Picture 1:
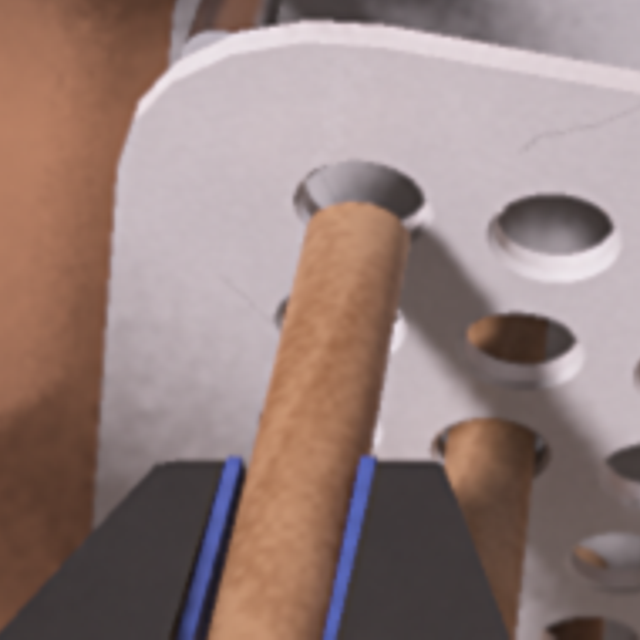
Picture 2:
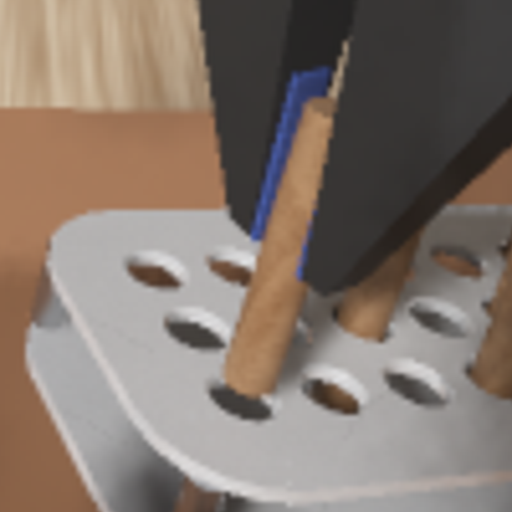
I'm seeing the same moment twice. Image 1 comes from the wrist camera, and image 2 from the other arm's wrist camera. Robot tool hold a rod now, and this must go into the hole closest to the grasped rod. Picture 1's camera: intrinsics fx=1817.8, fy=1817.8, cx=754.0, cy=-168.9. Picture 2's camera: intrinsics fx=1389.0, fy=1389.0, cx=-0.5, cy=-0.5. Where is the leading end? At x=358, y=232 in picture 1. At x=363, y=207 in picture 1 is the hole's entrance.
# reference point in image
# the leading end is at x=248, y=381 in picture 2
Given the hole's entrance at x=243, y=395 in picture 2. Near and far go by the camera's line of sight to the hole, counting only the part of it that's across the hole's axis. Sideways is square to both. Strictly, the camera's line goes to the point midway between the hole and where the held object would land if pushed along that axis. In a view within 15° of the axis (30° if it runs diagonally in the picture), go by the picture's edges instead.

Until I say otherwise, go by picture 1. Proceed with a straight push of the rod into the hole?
Yes. It's lined up and straight, so guide it straight in.
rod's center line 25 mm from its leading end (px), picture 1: x=283, y=593
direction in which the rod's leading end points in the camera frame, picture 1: [-0.01, -0.61, 0.79]
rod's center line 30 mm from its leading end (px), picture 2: x=317, y=166
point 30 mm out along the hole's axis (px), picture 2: x=314, y=183
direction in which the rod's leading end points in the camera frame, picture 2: [-0.19, 0.90, 0.38]
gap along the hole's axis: 2.1 mm
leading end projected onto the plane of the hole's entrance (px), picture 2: x=243, y=395
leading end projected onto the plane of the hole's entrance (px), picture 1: x=364, y=207
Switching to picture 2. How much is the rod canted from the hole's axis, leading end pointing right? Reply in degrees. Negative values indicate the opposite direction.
0.4
